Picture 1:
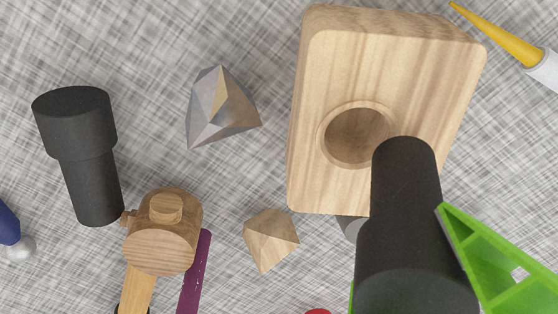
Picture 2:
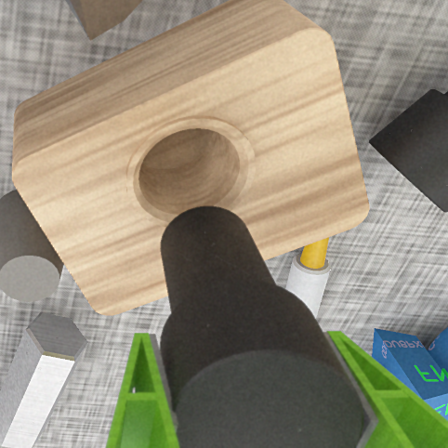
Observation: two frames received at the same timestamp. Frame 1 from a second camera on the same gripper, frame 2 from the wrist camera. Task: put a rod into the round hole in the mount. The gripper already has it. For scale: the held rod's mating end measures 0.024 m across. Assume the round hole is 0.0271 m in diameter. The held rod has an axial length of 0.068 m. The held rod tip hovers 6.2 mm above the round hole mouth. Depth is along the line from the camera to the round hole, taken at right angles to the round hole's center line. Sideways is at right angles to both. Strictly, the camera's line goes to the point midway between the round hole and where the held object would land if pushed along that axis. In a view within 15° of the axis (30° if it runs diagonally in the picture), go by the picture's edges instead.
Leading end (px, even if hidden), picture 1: (402, 158)
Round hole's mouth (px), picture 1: (357, 139)
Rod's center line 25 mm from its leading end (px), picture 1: (405, 199)
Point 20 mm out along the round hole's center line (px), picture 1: (367, 168)
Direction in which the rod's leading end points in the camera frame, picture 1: [0.21, -0.57, 0.80]
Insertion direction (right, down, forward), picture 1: [-0.01, -0.57, 0.82]
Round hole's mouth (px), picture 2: (190, 177)
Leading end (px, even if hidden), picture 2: (203, 242)
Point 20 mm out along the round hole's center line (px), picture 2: (210, 220)
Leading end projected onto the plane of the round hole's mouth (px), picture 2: (198, 229)
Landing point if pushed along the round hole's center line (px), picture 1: (398, 149)
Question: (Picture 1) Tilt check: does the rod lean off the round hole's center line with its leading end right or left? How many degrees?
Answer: Right, 12°
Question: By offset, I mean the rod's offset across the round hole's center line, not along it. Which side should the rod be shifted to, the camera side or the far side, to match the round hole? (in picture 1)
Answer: The camera side, 12.3 mm.
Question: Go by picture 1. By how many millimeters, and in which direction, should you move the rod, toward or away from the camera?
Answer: 12.3 mm toward the camera
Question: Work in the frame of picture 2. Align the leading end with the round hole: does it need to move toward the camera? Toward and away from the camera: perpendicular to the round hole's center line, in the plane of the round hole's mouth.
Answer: Yes
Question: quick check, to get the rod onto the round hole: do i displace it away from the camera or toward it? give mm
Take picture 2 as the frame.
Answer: toward the camera, 17.7 mm
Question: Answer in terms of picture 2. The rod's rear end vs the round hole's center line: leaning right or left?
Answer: Left
